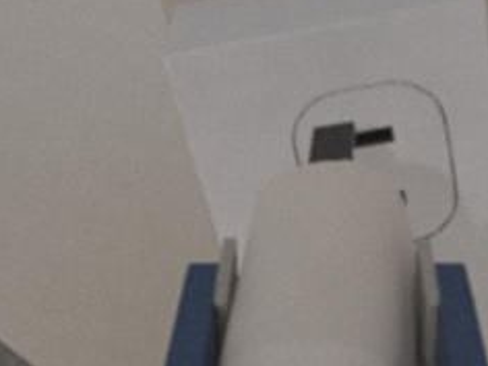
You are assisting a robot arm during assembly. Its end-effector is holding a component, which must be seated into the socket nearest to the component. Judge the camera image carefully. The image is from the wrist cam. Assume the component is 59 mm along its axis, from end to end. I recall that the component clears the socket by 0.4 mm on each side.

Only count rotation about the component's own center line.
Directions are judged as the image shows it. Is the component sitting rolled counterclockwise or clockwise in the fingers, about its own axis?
counterclockwise
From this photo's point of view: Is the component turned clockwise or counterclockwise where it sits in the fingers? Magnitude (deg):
12.8 degrees counterclockwise
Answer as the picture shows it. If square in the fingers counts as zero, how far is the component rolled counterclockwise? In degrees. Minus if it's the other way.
+12.8
